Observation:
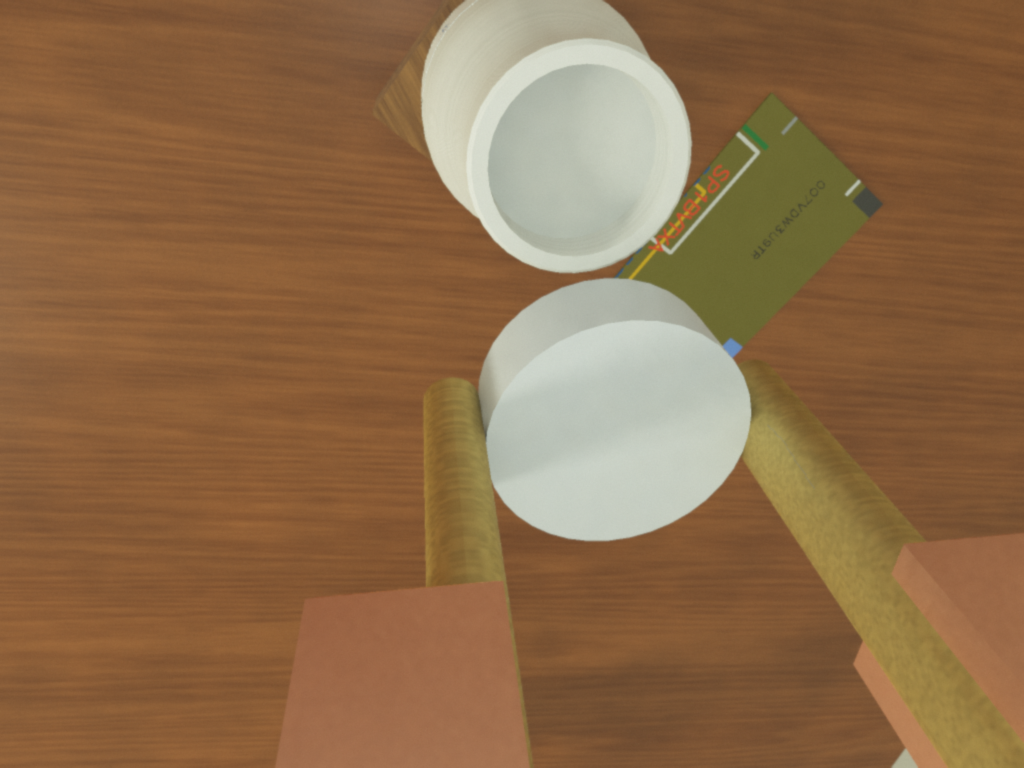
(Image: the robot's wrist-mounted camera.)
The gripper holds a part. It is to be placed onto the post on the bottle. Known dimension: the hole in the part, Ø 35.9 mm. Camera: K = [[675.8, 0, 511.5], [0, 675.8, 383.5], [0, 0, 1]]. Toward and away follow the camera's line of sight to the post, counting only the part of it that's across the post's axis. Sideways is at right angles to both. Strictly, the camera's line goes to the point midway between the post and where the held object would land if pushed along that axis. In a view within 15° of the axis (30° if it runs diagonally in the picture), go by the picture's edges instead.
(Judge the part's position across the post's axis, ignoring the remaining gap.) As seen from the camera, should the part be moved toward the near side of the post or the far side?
near

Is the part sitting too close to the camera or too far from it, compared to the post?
Too far

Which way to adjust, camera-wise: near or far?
Near.
